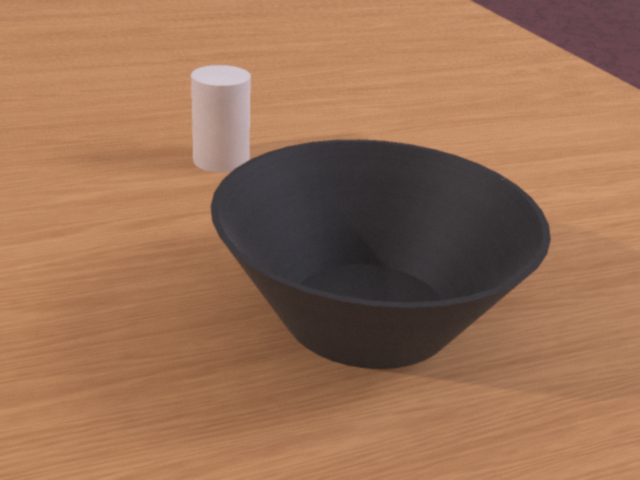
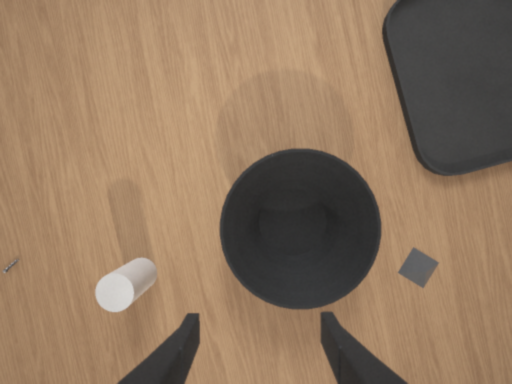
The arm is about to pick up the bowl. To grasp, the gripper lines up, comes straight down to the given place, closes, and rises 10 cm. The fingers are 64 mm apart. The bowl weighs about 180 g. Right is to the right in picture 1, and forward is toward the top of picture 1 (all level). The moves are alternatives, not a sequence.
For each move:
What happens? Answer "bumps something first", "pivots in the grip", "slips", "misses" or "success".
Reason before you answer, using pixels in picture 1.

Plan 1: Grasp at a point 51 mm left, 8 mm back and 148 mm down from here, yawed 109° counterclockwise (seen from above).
Open fingertips: (137, 227) and (253, 203)
Their height above the table: 38 mm
Way in: a finger hits the bowl at (259, 156).
Answer: bumps something first

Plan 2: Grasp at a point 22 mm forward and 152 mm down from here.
Open fingertips: (287, 174) and (304, 228)
Their height above the table: 34 mm
Way in: clear.
The fingers overlap it by 28 mm from their tips.
Width at the pads: 30 mm
Once gripped, the pads press on it about 25° from head-on.
Weight: about 180 g
Center of mass: (373, 269), 70 mm horizontally from the middle of where it's gripped
That's more twist than the pads can resist.
Answer: pivots in the grip
